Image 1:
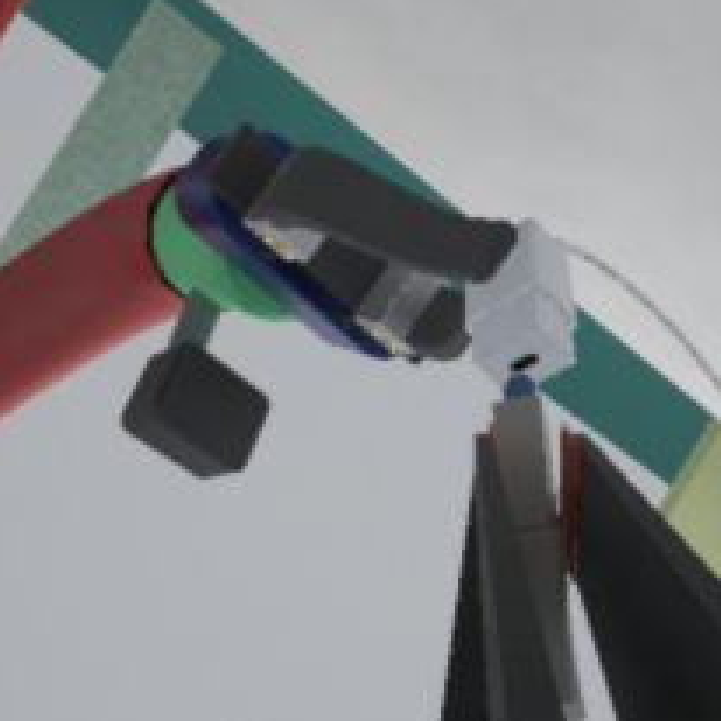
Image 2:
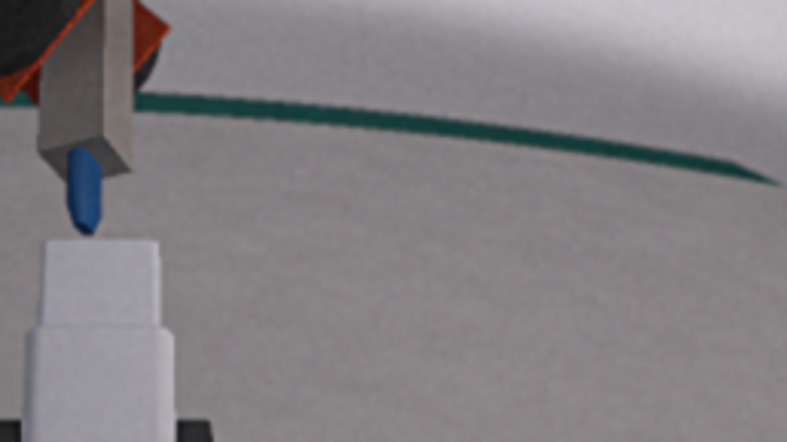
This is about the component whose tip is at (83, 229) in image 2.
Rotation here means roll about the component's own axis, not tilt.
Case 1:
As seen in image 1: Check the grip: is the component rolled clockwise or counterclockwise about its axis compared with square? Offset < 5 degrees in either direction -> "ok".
Counterclockwise
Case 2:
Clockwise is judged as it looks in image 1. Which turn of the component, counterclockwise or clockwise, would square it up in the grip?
Clockwise
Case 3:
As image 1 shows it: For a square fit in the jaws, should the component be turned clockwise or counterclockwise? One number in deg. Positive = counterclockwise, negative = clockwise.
-16
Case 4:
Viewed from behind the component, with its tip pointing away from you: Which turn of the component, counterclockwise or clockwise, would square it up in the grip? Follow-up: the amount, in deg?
Clockwise, 16 degrees
